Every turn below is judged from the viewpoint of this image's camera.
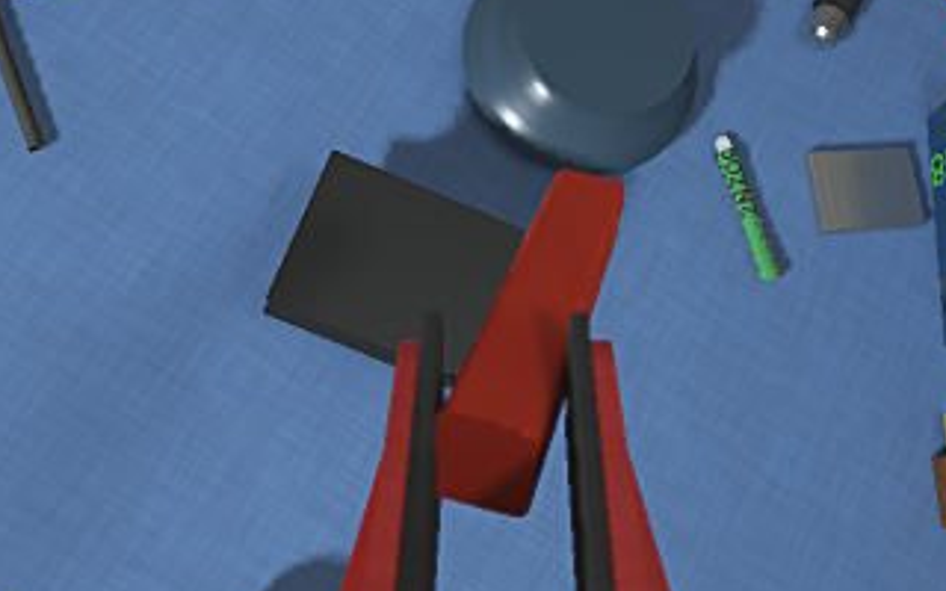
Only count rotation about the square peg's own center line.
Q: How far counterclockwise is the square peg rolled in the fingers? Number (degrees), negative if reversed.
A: -8
